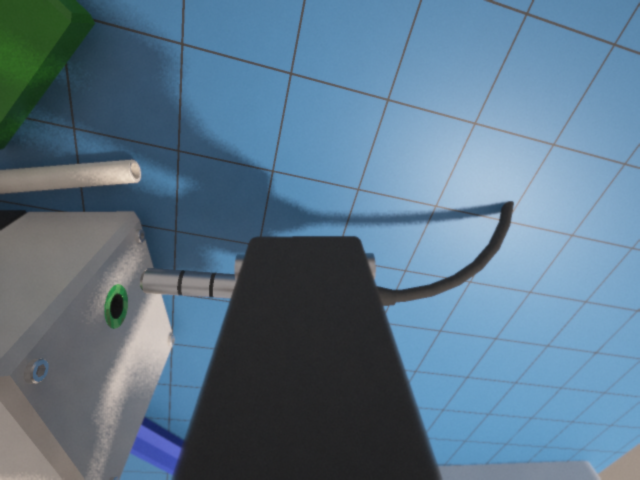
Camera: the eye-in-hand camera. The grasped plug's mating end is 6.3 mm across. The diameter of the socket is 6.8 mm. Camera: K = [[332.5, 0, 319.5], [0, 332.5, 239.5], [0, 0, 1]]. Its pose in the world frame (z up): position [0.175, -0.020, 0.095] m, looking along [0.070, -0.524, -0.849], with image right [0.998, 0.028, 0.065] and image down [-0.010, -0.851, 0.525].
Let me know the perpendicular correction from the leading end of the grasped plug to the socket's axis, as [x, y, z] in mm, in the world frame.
[0.0, -9.2, -0.8]
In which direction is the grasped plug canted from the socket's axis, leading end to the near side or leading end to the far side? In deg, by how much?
Near side, 4°
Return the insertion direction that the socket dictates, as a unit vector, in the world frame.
[-1.00, 0.00, 0.00]
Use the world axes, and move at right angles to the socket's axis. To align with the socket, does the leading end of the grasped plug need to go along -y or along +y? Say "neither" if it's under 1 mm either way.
-y
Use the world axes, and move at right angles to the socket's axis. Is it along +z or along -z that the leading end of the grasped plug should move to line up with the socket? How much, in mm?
-z, 0.8 mm
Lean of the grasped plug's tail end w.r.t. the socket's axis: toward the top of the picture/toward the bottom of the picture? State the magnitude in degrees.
Down, 5°
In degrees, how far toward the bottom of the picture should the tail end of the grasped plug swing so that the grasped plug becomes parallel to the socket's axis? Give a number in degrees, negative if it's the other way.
-5
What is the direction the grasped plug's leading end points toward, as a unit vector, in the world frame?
[-0.99, 0.12, 0.00]
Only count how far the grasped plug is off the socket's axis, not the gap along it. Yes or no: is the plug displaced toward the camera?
Yes
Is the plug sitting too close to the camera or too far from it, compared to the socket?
Too close
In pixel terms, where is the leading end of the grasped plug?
(143, 280)
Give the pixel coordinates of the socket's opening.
(116, 306)
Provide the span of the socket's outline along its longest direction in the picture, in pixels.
26 px
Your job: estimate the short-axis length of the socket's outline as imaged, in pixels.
13 px
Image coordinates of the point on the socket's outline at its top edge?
(117, 293)
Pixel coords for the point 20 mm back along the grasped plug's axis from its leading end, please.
(225, 285)
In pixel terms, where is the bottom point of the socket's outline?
(116, 319)
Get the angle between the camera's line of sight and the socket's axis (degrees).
63°
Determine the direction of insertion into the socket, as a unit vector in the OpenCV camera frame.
[-1.00, 0.01, -0.07]
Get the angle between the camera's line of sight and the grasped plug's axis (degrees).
70°
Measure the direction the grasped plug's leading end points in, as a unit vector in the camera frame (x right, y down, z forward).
[-0.99, -0.09, -0.13]
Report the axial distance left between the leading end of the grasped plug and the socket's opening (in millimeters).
9.3 mm
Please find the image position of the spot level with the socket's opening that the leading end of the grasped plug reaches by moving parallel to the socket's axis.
(104, 280)
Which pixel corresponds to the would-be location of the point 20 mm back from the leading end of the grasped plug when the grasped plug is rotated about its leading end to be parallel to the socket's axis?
(224, 278)
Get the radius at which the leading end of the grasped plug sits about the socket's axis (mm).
9.2 mm
